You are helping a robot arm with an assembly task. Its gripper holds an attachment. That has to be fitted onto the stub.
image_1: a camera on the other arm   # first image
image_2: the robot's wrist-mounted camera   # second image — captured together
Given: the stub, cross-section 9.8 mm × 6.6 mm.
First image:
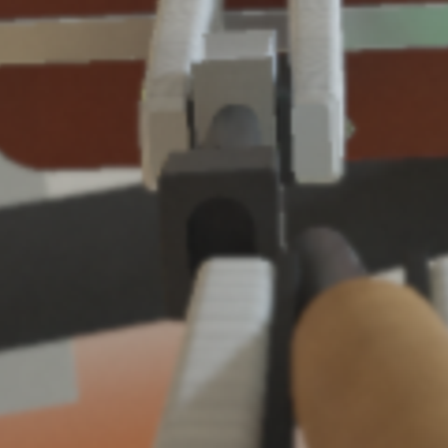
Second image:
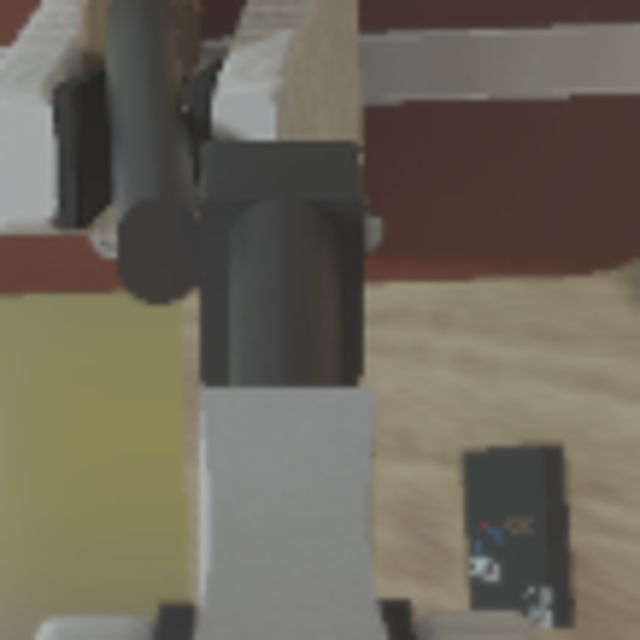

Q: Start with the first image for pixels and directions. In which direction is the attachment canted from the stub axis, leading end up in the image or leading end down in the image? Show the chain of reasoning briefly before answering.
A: Leading end at x=221, y=246
50 mm back along its center line: x=237, y=149
If it were straight, that would be at x=209, y=184
The difference has a component of 35.4 px up in the image
At about 7.67 px/mm, that's 35.4 / 7.67 = 4.6 mm
Its back end leans asin(4.6 / 50) = 5° that way, so its leading end points down in the image
=> down

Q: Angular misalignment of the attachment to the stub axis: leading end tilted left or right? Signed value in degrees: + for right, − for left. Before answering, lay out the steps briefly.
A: Leading end at x=221, y=246
50 mm back along its center line: x=237, y=149
If it were straight, that would be at x=209, y=184
The difference has a component of 28.2 px right
At about 7.7 px/mm, that's 28.2 / 7.7 = 3.7 mm
Its back end leans asin(3.7 / 50) = 4° that way, so its leading end points left
=> -4

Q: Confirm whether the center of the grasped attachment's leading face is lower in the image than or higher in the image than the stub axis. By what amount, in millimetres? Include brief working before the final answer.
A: Leading end at x=221, y=246, stub at x=319, y=276
Gap along the axis ≈ 2.9 mm
Pushed straight on, it lands at x=222, y=250
Its miss has a component of 27.3 px up in the image
Scale that way ≈ 10.09 px/mm
Offset = 27.3 / 10.09 = 2.7 mm
=> 2.7 mm higher
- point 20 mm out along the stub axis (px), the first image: x=302, y=244
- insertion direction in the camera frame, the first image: [0.10, 0.01, -0.99]
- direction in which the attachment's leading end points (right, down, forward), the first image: [0.03, 0.11, -0.99]
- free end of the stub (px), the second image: x=159, y=252
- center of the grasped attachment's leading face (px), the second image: x=281, y=229
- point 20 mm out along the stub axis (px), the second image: x=170, y=390
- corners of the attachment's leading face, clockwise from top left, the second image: x=202, y=137, x=361, y=138, x=357, y=319, x=202, y=318
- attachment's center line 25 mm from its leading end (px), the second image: x=282, y=379
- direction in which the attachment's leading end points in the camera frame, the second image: [-0.02, -0.38, 0.92]
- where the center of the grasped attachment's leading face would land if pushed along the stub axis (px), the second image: x=278, y=211

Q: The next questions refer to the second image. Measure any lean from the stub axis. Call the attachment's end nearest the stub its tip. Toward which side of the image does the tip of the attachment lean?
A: Right

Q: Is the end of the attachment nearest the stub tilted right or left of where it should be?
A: right
